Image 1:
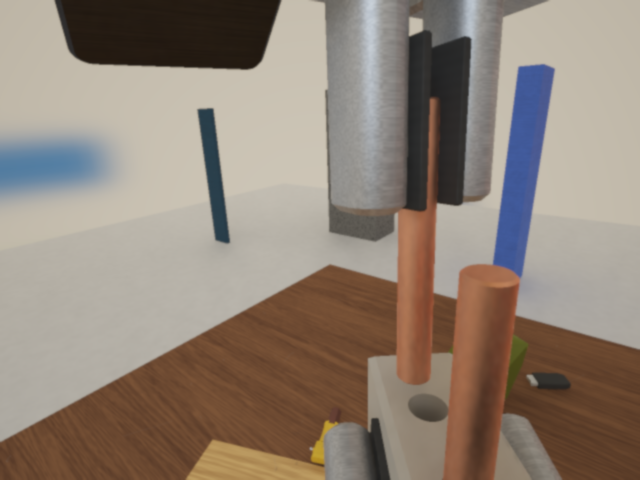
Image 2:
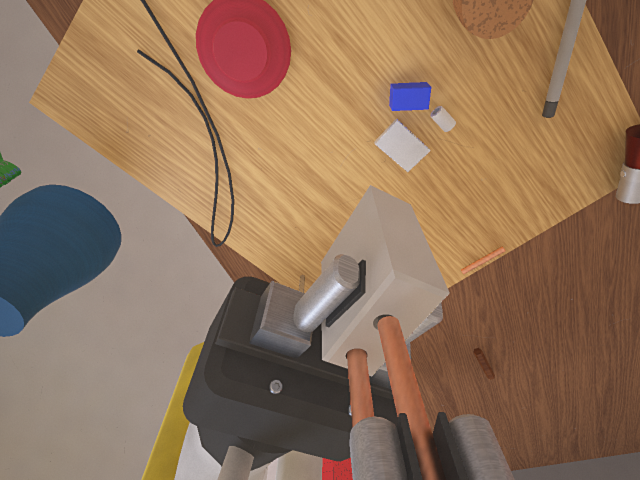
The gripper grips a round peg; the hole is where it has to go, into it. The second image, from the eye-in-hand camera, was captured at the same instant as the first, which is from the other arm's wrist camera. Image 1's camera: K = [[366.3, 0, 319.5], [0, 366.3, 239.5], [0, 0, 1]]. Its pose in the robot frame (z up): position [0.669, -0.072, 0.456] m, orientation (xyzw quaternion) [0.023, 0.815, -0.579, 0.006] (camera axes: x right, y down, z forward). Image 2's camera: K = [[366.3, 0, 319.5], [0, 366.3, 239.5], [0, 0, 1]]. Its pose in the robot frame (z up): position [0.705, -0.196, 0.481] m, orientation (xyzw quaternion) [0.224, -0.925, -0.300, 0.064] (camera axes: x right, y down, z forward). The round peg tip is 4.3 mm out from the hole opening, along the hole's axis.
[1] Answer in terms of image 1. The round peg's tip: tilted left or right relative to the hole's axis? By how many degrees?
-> right, 1 deg

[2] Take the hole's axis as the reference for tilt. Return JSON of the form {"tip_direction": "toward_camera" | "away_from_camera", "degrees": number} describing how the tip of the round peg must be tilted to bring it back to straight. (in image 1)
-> {"tip_direction": "away_from_camera", "degrees": 3}

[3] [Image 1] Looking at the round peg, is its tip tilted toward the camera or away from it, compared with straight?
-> toward

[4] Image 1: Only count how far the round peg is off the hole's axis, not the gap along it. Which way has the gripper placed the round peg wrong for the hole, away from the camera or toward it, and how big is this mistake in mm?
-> Away from the camera, 2.9 mm.

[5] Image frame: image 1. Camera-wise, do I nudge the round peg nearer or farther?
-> nearer
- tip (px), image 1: [413, 375]
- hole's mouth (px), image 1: [428, 407]
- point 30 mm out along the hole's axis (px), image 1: [436, 258]
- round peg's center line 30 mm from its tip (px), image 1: [416, 225]
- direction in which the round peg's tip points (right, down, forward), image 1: [0.04, 0.97, 0.24]
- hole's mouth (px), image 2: [384, 322]
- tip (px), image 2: [388, 323]
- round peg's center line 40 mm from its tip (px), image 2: [424, 463]
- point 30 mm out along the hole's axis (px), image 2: [403, 414]
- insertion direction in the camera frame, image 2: [0.00, -0.56, 0.83]
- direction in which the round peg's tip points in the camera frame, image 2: [-0.02, -0.51, 0.86]
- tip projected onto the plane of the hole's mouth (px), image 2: [386, 313]
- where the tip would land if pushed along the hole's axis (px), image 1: [412, 394]

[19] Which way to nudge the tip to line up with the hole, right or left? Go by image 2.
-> left

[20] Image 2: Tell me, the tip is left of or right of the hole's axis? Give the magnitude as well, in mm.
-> right, 1.0 mm
